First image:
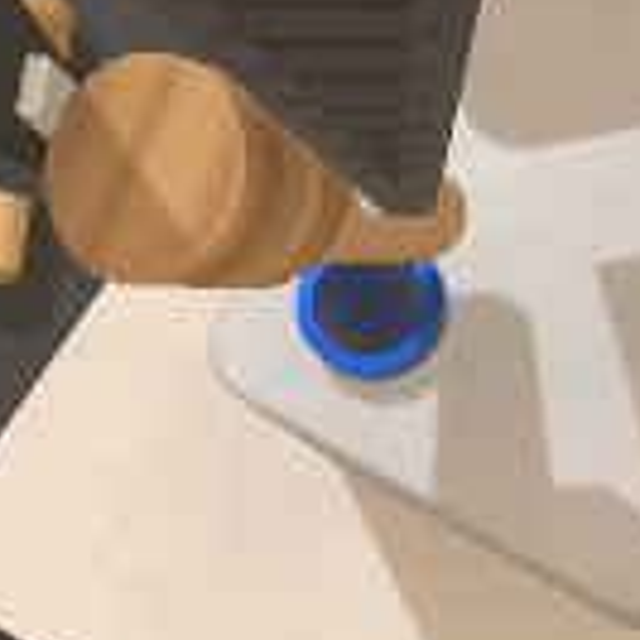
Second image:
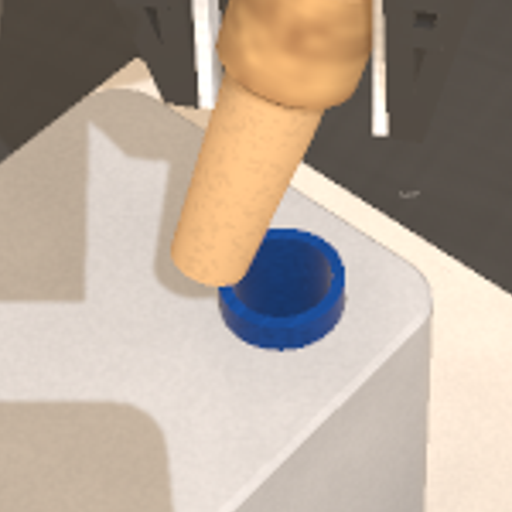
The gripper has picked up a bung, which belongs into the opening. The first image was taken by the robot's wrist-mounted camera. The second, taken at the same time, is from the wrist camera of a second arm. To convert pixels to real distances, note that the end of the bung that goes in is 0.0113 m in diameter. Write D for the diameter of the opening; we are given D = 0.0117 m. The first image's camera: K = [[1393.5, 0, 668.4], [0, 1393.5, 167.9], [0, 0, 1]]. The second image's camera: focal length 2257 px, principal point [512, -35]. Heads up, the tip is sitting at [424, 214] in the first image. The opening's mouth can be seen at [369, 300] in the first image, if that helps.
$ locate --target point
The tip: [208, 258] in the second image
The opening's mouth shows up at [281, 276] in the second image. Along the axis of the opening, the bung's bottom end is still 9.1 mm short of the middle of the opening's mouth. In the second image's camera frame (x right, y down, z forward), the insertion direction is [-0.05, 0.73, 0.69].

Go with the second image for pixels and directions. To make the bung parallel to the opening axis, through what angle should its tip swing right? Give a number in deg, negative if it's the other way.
19.3
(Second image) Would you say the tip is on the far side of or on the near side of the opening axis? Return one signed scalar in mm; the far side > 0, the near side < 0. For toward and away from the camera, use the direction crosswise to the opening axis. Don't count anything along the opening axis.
-3.9
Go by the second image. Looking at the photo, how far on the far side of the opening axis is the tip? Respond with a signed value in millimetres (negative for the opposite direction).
-3.9
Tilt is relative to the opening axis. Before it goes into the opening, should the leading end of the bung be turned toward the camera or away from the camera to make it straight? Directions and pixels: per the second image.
away
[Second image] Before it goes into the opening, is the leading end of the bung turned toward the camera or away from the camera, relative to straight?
toward
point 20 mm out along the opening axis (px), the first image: [323, 241]
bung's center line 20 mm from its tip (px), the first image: [317, 196]
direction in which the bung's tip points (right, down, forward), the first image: [0.28, 0.10, 0.96]
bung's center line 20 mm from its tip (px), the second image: [262, 123]
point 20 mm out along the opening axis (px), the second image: [277, 162]
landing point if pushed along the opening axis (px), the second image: [212, 308]
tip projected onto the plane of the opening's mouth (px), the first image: [439, 242]
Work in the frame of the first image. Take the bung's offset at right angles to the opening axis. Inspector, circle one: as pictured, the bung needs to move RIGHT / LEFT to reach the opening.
Left
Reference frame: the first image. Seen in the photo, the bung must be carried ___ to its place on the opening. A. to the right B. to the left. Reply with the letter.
B
